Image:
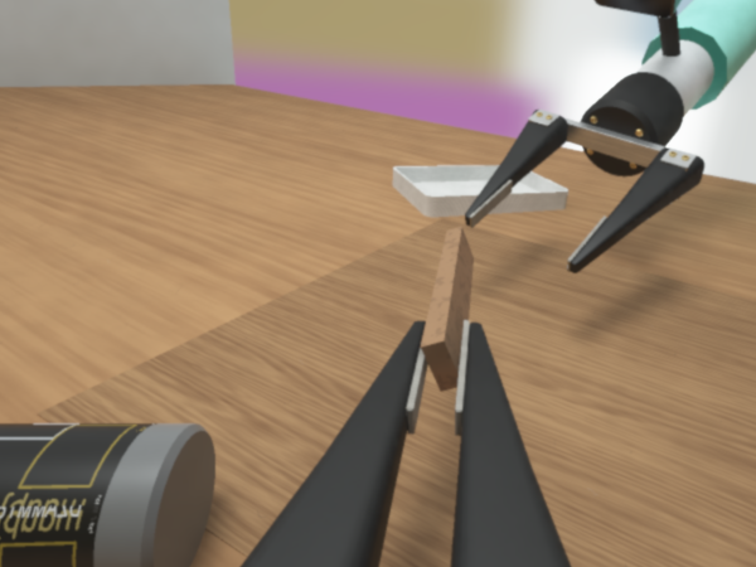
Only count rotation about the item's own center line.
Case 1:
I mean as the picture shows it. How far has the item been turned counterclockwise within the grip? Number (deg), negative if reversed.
20
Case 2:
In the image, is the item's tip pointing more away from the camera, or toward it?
away
